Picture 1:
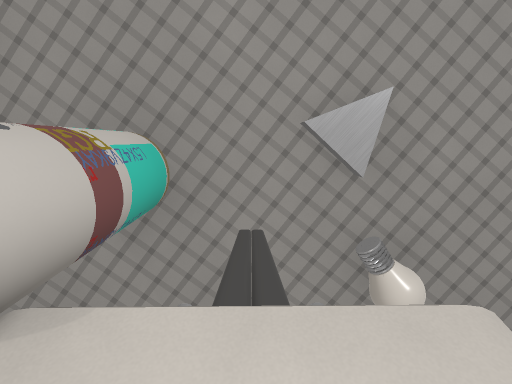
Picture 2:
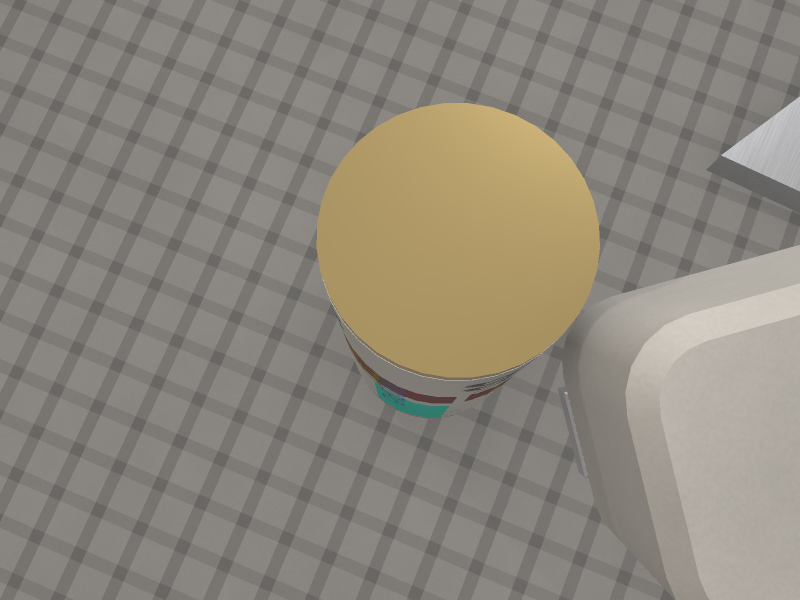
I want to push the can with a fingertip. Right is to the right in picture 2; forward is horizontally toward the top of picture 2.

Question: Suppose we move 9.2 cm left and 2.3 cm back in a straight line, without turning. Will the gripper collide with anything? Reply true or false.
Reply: true
